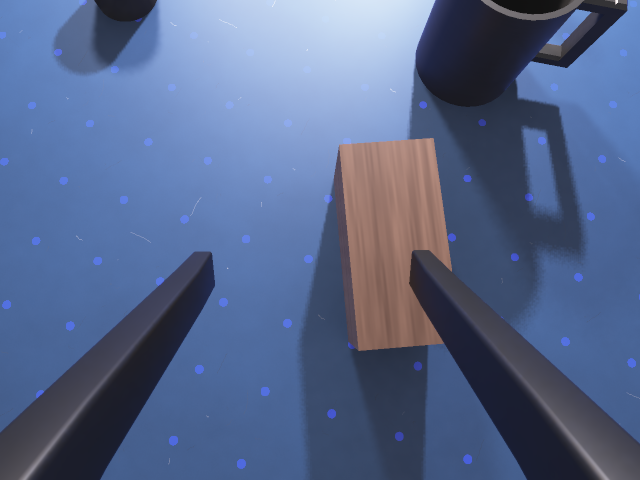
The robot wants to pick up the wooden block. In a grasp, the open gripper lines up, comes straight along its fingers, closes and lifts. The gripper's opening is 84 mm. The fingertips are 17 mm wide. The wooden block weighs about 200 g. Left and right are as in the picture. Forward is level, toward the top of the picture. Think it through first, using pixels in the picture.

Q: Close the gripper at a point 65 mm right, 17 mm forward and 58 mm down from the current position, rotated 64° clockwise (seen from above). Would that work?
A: Open fingertips: [389, 188] and [460, 315]
Their height above the table: 36 mm
Way in: a finger hits the wooden block at [442, 343].
Answer: No
